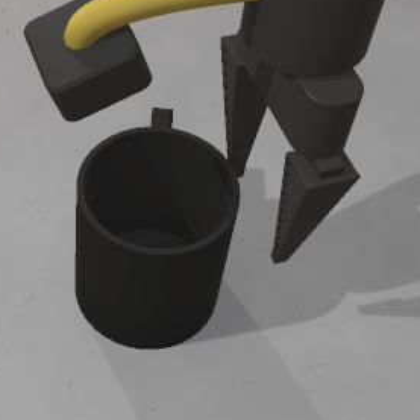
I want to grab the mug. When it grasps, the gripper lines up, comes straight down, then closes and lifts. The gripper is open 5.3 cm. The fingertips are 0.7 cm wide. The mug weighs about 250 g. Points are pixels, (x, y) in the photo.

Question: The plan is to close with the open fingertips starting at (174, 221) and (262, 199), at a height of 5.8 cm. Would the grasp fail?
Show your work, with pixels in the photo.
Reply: Way in: clear.
The fingers overlap it by 3.6 cm from their tips.
Width at the pads: 0.3 cm
Once gripped, the pads press on it head-on.
Weight: about 250 g
Center of mass: (151, 238), 3.8 cm horizontally from the middle of where it's gripped
The pads can hold that.
Answer: No
